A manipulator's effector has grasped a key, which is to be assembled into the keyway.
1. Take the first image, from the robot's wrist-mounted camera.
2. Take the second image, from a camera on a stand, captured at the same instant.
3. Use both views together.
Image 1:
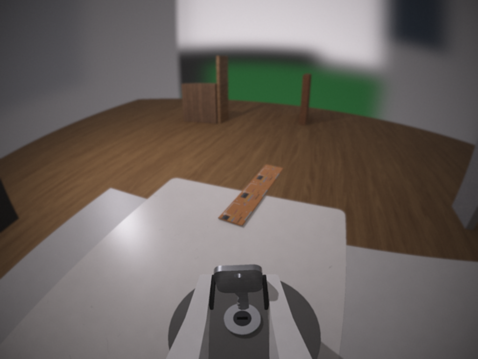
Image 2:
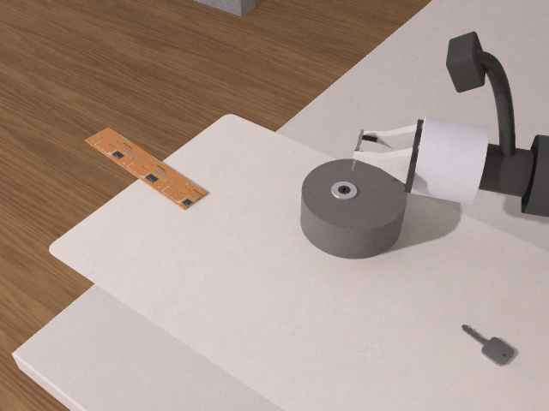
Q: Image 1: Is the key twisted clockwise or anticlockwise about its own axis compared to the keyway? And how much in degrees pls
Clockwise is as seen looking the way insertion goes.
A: 0 degrees
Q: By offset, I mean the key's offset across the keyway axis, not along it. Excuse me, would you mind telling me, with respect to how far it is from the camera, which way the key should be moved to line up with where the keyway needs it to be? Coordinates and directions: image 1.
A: Farther from the camera
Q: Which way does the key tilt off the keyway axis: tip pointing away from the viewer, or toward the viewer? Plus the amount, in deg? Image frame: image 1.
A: away, 6 degrees
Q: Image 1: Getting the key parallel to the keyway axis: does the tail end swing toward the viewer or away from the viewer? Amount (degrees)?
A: away, 6 degrees
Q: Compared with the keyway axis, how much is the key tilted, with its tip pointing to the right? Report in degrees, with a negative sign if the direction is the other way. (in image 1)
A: +4
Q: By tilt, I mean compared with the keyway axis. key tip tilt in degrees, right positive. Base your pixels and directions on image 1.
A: 4
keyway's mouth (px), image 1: (242, 318)
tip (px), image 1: (243, 308)
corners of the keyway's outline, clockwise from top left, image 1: (236, 316), (247, 316), (247, 319), (236, 319)
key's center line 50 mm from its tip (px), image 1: (237, 268)
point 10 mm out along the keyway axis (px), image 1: (242, 312)
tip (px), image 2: (352, 171)
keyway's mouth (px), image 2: (344, 189)
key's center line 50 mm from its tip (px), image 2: (361, 135)
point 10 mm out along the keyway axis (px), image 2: (345, 182)
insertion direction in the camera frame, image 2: [0.00, 0.73, 0.69]
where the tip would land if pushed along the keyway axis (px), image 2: (349, 190)
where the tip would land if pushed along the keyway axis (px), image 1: (242, 325)
